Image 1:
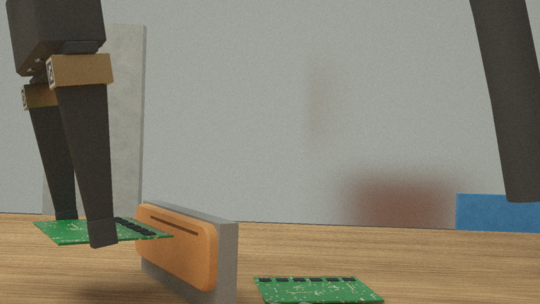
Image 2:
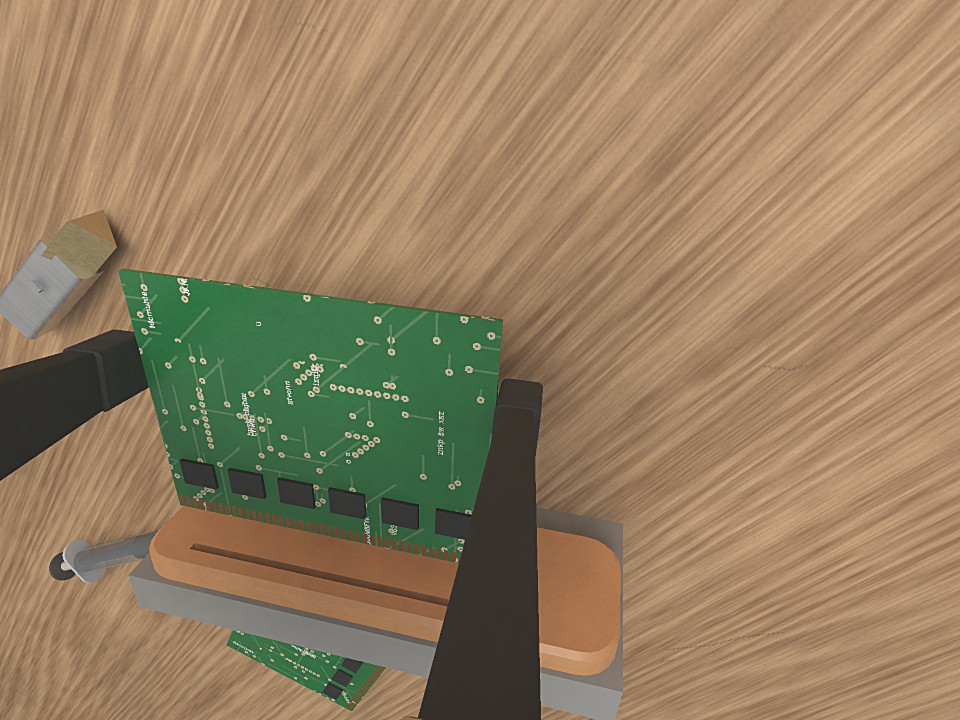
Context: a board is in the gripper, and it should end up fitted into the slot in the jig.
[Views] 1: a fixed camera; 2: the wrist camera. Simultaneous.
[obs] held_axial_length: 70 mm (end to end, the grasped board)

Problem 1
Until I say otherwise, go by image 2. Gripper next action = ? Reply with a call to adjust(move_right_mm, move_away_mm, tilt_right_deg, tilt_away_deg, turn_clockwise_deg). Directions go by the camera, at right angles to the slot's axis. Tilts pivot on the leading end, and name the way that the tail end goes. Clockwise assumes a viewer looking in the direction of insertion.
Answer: adjust(0.0, 0.0, 0, 0, 0)

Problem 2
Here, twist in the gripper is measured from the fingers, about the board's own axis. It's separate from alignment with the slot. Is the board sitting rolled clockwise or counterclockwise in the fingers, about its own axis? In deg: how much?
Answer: Clockwise, 4°
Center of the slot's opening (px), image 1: (172, 224)
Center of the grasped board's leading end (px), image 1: (149, 226)
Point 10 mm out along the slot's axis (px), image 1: (158, 225)
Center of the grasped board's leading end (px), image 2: (326, 533)
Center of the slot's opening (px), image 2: (330, 576)
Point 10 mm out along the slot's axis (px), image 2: (328, 551)
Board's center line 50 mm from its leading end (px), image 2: (308, 373)
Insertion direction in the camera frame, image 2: [-0.04, 0.87, 0.49]
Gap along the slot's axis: 16.7 mm
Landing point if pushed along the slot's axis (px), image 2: (330, 576)
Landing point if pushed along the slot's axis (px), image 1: (172, 224)
